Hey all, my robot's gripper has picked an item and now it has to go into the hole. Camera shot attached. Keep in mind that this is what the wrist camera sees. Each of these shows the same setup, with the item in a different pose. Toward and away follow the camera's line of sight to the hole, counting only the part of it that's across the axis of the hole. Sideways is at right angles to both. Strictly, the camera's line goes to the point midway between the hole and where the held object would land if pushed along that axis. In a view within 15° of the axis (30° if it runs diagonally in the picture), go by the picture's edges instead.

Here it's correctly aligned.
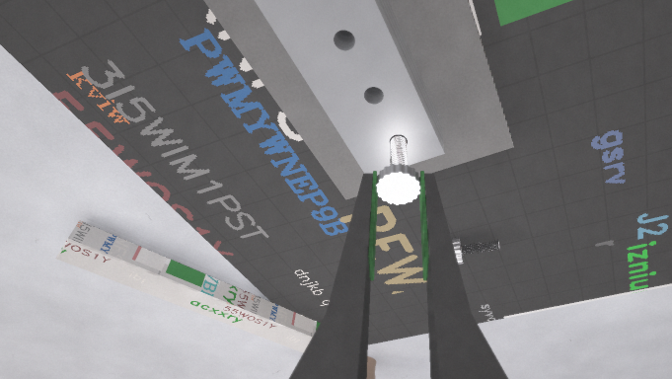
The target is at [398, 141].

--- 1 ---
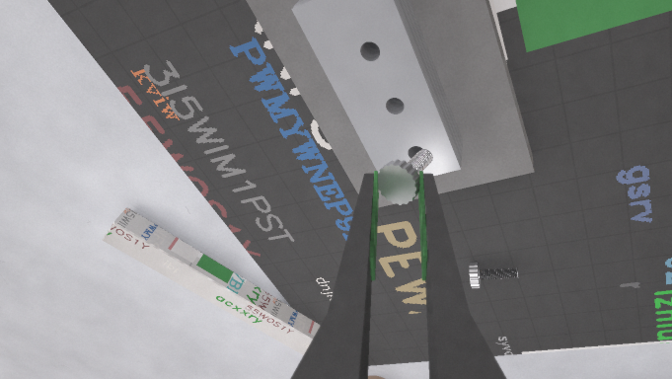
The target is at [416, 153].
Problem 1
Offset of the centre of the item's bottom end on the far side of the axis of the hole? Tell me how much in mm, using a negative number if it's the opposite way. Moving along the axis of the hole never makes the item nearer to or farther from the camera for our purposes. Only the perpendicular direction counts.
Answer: -2
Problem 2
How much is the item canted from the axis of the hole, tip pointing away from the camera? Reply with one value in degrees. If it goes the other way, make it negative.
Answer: 8
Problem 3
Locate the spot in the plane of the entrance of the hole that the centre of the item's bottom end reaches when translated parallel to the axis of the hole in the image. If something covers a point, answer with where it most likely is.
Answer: [426, 149]
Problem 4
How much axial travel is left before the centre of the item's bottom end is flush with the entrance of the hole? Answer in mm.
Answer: 4 mm

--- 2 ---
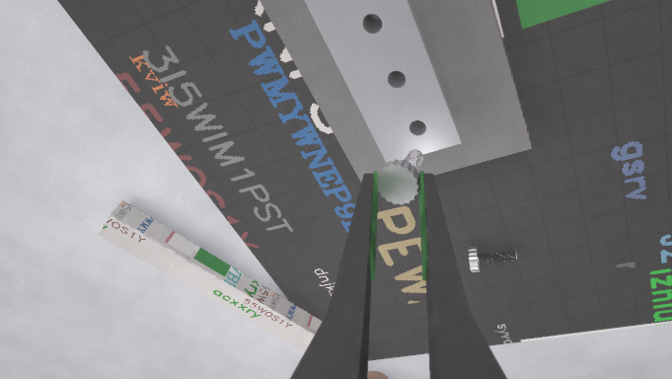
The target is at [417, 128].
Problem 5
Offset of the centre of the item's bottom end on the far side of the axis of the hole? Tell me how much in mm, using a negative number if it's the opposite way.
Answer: 4
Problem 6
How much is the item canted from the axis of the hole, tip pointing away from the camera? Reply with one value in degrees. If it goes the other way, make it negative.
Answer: 9
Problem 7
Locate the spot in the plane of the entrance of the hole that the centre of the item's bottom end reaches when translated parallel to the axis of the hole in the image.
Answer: [418, 138]
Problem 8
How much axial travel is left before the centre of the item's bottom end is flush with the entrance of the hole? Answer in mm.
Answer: 10 mm

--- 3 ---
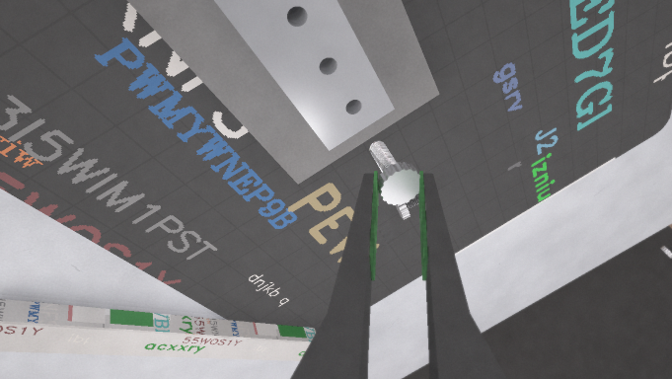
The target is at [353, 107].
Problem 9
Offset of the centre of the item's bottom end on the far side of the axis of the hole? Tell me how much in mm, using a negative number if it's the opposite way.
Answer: 3
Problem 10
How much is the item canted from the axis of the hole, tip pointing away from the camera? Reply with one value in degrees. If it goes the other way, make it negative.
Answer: 5
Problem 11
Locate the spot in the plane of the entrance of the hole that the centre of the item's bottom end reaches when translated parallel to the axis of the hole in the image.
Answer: [355, 113]
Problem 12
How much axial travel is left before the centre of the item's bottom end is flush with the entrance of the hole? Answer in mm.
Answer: 19 mm

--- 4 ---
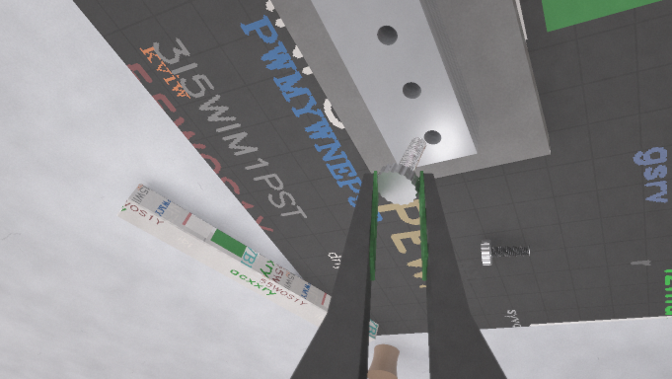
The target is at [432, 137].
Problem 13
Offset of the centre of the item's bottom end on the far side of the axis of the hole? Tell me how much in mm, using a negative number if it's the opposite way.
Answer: -1
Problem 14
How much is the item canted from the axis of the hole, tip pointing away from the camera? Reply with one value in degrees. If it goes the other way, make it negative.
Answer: -2
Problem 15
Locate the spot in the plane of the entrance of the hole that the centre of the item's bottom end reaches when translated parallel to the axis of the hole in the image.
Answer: [421, 131]
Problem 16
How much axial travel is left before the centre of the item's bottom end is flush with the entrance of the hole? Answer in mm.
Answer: 6 mm

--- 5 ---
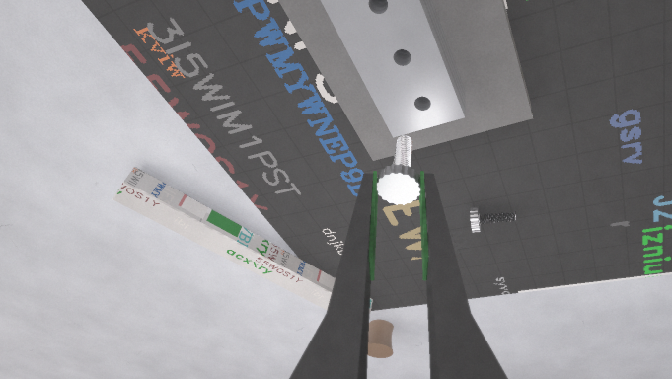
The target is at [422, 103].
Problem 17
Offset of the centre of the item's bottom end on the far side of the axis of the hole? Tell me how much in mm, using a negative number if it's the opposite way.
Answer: 1
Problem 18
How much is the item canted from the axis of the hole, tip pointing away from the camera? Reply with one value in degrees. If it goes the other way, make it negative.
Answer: 0
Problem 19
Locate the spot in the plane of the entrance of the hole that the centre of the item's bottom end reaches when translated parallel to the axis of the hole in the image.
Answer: [410, 103]
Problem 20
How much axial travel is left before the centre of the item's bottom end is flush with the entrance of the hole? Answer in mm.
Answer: 20 mm

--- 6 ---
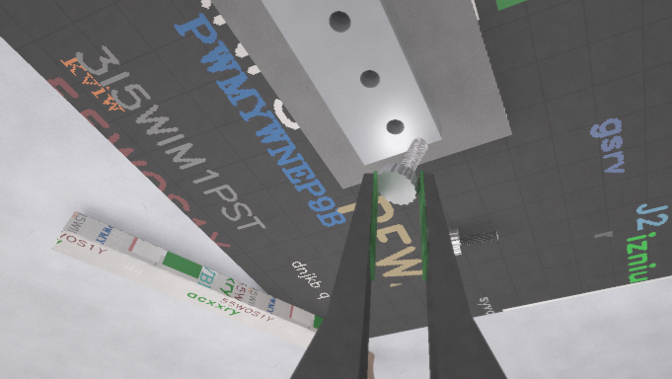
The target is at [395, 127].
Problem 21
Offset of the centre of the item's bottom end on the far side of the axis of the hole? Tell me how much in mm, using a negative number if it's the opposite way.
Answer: 4
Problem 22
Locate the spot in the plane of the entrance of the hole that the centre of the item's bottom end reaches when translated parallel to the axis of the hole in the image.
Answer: [419, 137]
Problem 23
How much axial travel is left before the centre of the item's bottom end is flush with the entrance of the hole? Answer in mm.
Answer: 3 mm

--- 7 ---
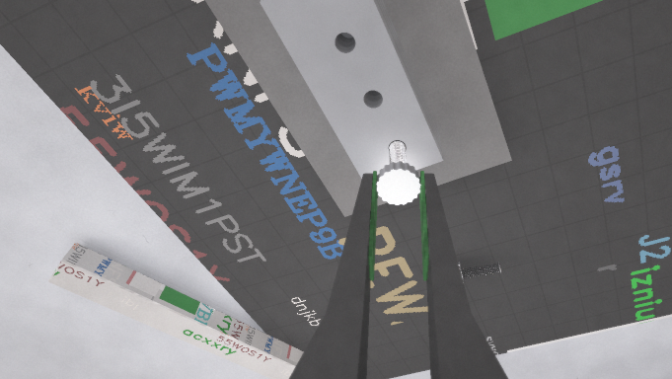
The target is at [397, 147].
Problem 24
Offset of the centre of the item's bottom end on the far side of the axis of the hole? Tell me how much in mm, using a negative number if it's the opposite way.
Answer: 0
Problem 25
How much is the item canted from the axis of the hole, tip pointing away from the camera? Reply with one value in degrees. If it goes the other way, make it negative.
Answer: 0
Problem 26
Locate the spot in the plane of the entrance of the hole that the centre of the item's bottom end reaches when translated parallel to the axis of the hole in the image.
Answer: [397, 147]
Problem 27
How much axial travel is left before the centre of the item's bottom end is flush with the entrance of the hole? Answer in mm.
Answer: 0 mm
